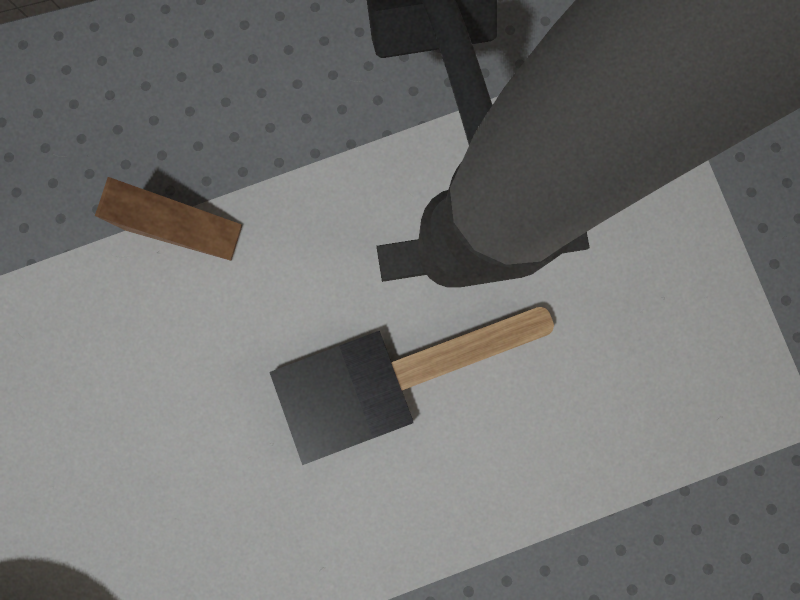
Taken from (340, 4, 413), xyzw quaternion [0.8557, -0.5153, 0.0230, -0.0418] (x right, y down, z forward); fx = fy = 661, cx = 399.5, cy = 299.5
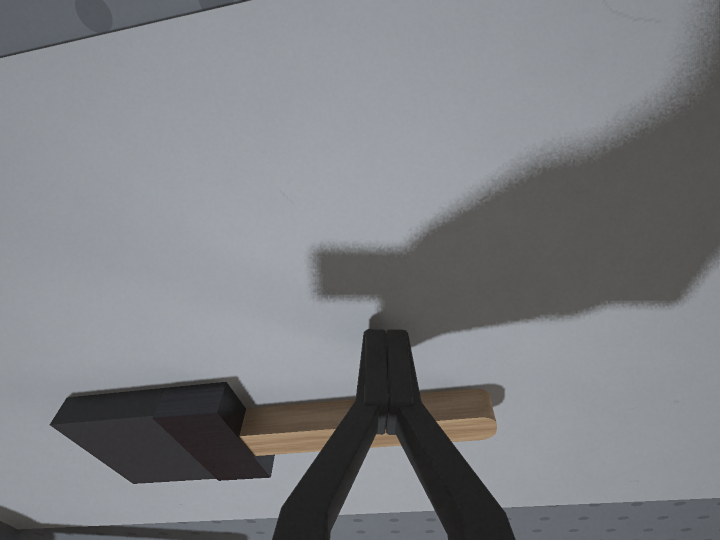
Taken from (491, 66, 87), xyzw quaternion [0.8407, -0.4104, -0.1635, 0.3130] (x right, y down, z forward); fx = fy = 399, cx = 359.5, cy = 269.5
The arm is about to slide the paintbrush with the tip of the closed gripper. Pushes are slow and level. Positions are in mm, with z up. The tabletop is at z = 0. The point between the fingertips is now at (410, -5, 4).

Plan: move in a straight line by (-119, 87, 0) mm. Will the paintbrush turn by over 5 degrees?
No
